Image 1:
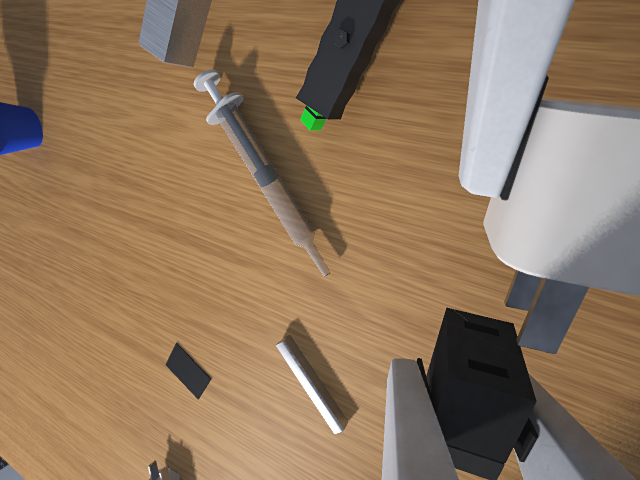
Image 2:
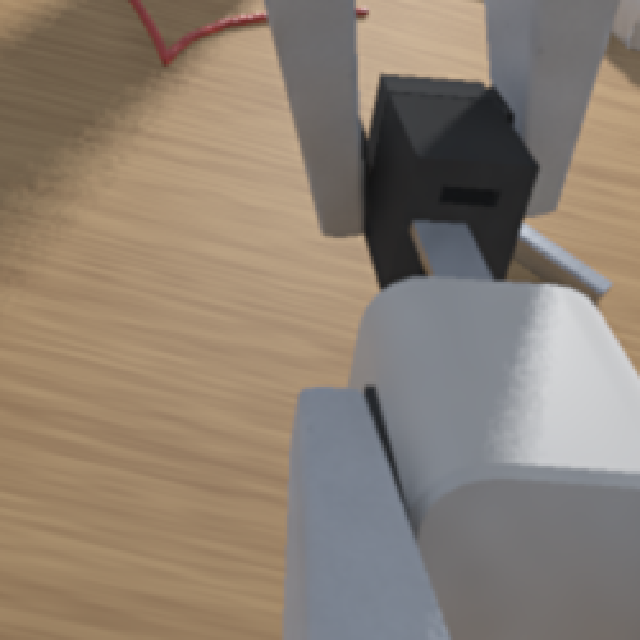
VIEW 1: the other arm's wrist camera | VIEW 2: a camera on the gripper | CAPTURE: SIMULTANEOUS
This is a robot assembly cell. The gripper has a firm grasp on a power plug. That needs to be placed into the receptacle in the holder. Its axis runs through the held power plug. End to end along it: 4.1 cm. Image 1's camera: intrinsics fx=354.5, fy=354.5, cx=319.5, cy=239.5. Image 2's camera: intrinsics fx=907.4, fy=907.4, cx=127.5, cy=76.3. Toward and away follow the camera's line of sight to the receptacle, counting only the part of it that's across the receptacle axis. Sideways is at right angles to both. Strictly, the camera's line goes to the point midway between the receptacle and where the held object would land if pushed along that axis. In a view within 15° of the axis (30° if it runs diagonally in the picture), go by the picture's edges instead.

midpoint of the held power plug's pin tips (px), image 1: (526, 326)
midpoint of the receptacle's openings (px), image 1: (484, 347)
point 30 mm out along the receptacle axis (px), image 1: (533, 215)
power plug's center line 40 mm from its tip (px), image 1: (618, 114)
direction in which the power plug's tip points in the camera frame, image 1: [-0.08, 0.89, 0.44]
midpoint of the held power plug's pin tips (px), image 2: (427, 268)
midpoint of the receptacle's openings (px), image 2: (458, 237)
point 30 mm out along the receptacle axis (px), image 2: (539, 415)
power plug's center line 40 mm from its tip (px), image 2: (543, 569)
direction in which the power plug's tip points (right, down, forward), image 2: [0.05, -0.44, 0.90]
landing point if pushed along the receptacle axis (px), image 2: (413, 232)
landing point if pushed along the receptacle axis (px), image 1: (514, 355)

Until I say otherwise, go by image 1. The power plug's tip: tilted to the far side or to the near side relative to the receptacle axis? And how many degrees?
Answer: 0 degrees

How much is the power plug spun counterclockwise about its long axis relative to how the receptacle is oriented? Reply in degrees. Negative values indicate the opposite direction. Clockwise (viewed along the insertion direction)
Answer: 1

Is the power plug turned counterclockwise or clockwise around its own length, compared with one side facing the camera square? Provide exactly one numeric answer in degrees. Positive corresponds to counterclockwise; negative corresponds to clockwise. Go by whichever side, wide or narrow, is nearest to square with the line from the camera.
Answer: 23

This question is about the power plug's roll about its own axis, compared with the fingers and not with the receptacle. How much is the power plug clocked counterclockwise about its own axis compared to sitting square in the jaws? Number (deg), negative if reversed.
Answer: 0

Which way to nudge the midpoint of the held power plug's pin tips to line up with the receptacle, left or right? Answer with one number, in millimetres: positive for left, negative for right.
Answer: 6
